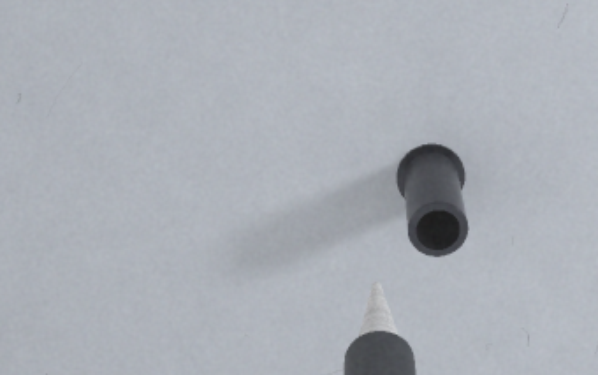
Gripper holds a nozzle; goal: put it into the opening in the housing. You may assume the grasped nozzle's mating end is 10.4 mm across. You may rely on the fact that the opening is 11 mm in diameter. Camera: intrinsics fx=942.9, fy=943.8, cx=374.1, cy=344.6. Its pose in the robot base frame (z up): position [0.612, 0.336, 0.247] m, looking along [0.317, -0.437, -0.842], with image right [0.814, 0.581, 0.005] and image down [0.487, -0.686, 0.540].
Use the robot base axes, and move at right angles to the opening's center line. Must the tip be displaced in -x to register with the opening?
No
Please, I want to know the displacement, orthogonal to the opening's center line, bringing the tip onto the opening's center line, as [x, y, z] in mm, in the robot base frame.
[11.2, 11.0, 0.0]
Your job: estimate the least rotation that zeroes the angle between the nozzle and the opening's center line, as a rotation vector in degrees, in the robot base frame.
[2, 1, 0]
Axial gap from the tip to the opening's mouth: 24.1 mm
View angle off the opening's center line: 26.0 deg
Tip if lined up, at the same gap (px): (444, 276)
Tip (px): (376, 286)
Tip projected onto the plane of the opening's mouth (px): (375, 239)
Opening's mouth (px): (438, 230)
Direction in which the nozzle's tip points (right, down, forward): [-0.02, -0.50, 0.86]
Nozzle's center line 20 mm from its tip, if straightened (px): (377, 332)
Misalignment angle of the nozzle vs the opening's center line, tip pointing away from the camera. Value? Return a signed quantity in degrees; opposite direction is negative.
2.4
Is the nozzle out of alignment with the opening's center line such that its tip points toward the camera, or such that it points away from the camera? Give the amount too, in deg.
Away, 2.4 deg
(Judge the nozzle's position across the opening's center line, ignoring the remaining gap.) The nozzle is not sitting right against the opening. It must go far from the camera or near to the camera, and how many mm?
Near to the camera, by 1.1 mm.
